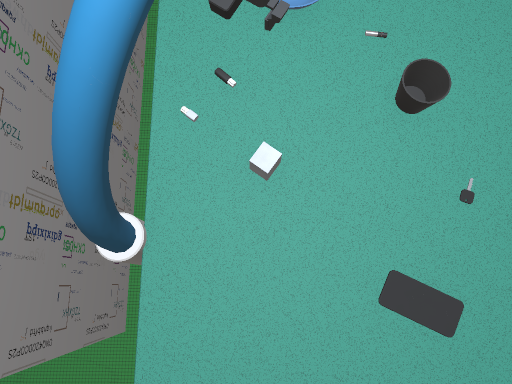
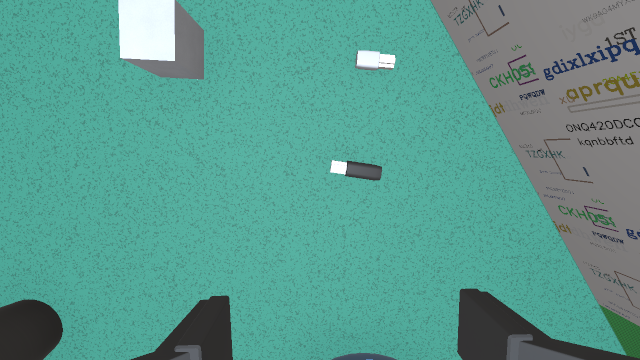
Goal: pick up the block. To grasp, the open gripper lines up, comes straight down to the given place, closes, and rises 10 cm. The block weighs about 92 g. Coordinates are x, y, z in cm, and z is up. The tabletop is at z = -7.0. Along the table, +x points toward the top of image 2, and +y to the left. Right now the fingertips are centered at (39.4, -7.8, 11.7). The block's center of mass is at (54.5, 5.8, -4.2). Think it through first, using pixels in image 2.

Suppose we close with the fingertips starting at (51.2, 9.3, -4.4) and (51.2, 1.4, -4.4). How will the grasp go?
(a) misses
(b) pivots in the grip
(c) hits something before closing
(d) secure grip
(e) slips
Open fingertips: (128, 83) and (220, 84)
Their height above the table: 2.6 cm
Way in: clear.
The fingers overlap it by 2.9 cm from their tips.
They meet a corner or a slope.
That's too steep for friction to hold.
Answer: e
